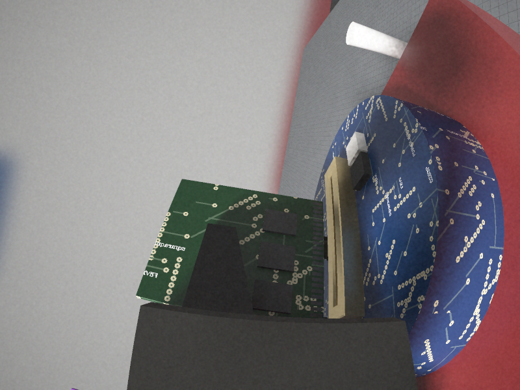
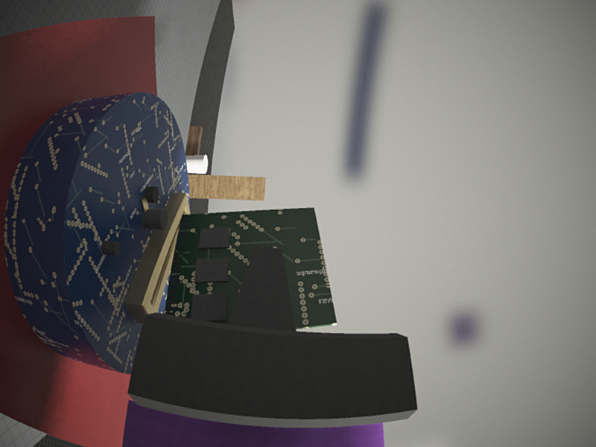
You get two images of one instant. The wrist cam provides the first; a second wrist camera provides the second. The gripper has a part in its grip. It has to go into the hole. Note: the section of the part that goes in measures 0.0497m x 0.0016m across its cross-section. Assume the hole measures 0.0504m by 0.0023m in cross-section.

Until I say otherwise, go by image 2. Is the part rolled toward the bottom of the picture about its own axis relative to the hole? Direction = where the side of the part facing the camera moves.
yes

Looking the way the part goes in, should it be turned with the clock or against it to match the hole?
With it

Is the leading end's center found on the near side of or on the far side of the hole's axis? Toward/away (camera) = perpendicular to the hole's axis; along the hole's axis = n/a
near side

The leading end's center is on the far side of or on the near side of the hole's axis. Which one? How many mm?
7.1 mm to the near side

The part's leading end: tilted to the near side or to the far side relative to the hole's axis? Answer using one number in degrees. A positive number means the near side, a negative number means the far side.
-1
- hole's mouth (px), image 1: [333, 232]
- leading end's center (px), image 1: [323, 258]
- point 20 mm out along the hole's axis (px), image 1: [277, 225]
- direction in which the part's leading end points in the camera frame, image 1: [0.99, 0.16, -0.01]
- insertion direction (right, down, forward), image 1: [0.98, 0.16, 0.09]
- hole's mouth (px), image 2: [170, 249]
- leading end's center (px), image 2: [171, 266]
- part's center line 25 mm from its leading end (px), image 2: [238, 264]
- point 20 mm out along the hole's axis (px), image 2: [219, 253]
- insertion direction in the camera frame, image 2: [-0.99, -0.04, -0.13]
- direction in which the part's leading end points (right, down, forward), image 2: [-0.99, 0.05, -0.12]
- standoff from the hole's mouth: 3.5 mm
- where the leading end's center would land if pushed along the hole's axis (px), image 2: [163, 265]
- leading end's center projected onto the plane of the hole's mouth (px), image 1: [333, 259]
